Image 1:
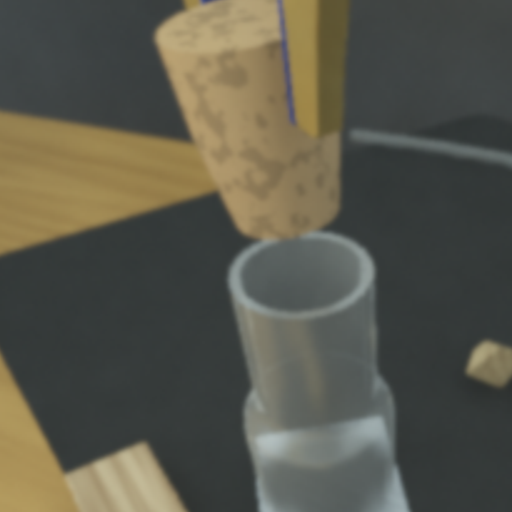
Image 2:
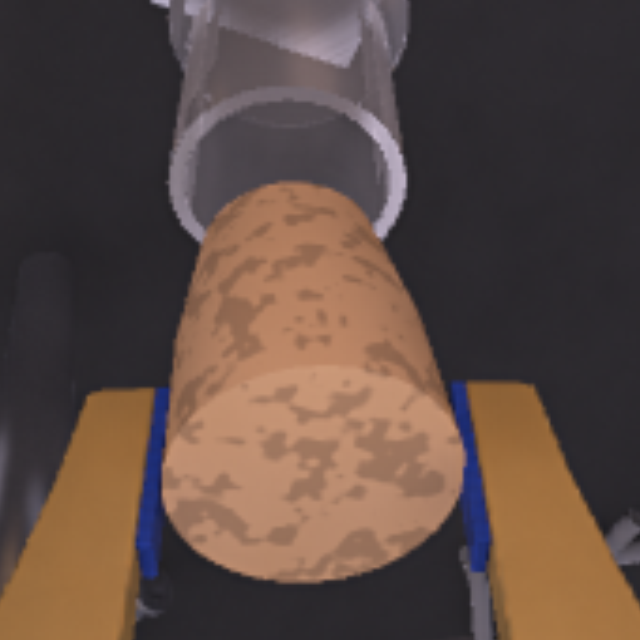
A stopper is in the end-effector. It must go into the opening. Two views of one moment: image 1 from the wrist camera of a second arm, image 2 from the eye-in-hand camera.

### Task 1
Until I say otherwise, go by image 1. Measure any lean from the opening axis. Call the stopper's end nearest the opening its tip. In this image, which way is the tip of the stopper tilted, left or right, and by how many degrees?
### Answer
Right, 6 degrees
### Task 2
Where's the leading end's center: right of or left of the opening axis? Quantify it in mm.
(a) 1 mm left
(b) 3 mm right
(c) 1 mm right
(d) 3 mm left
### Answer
a
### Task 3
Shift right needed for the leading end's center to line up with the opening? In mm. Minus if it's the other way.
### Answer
1
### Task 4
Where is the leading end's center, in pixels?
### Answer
[287, 210]
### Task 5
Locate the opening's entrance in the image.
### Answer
[301, 272]
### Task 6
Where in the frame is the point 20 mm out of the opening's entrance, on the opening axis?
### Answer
[290, 185]
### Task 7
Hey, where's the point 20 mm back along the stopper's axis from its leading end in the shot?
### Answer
[262, 106]
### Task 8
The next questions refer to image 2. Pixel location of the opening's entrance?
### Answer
[287, 186]
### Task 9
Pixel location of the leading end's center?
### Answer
[289, 256]
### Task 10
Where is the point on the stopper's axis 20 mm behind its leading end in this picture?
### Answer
[302, 376]
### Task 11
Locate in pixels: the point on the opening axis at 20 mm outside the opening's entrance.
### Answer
[286, 293]
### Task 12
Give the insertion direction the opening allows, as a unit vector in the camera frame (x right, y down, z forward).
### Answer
[0.00, -0.54, 0.84]
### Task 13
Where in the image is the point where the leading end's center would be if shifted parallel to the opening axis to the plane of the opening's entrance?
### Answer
[289, 179]
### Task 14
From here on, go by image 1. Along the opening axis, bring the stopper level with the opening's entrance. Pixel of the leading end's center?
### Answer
[296, 273]
